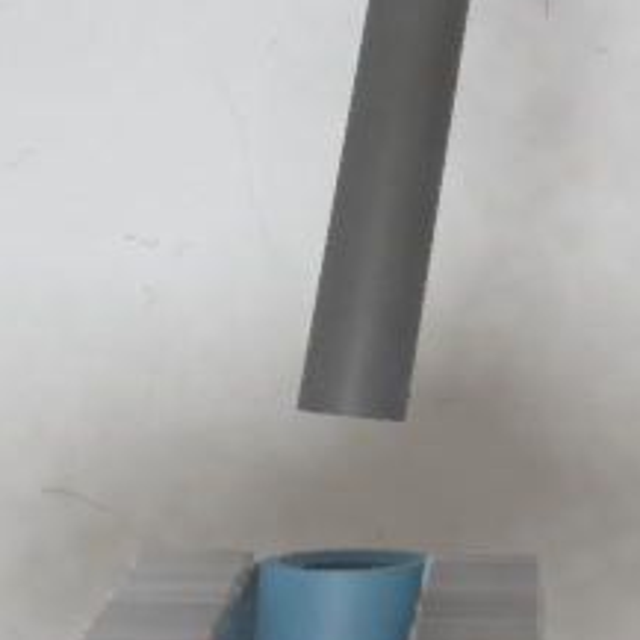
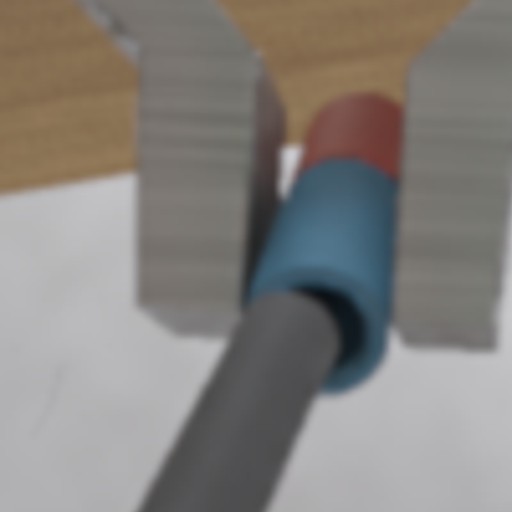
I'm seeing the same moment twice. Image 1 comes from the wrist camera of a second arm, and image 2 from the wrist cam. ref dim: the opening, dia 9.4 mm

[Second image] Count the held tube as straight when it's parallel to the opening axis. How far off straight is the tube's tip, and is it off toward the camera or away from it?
2°, toward the camera
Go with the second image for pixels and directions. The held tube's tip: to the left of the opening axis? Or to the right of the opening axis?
Left
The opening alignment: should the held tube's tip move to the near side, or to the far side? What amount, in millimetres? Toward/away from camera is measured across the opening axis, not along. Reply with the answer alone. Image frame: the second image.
Far side, 5.5 mm
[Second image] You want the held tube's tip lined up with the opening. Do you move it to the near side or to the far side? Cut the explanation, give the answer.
Far side
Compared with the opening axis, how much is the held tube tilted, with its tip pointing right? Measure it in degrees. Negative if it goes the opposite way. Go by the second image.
5
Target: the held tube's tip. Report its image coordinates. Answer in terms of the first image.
(351, 415)
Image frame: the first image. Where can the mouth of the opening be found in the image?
(347, 559)
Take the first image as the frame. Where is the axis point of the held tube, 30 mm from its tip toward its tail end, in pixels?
(409, 64)
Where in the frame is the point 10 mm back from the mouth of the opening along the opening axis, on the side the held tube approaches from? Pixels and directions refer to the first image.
(355, 436)
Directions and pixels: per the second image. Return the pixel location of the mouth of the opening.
(315, 333)
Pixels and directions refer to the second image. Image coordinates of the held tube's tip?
(287, 336)
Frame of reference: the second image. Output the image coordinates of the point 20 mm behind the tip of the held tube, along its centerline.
(225, 465)
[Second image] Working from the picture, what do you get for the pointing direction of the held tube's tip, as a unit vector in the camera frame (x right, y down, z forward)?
[0.12, -0.41, 0.91]
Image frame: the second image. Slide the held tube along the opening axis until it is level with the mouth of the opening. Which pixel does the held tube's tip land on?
(305, 275)
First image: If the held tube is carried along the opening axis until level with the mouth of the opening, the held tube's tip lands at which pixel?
(340, 570)
